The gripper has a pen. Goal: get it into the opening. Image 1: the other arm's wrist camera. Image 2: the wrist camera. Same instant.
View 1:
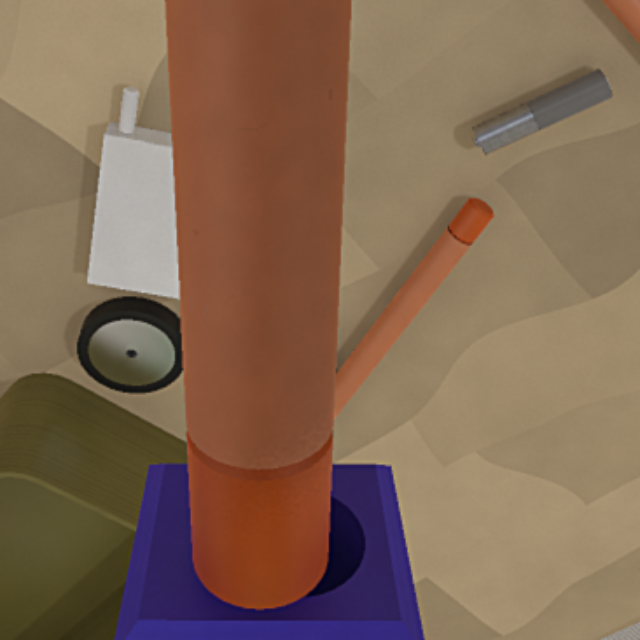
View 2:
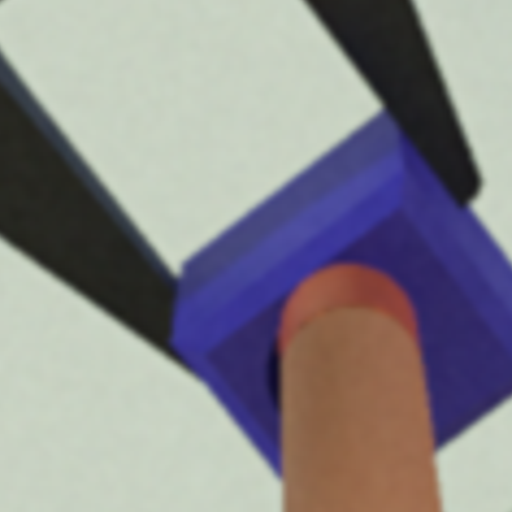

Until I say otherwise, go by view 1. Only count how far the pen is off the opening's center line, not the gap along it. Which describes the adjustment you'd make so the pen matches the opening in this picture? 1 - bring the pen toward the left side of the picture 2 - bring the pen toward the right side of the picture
2

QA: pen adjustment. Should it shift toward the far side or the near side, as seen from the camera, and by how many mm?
Far side, 2.5 mm

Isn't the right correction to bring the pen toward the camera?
No
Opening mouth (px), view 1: [295, 538]
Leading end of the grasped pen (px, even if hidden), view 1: [260, 559]
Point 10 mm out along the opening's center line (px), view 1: [297, 442]
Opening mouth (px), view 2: [338, 373]
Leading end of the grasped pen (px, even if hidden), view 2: [348, 328]
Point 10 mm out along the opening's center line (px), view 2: [340, 408]
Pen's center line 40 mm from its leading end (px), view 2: [359, 480]
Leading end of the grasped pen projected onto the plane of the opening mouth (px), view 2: [348, 327]
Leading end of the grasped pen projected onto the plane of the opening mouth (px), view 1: [260, 562]
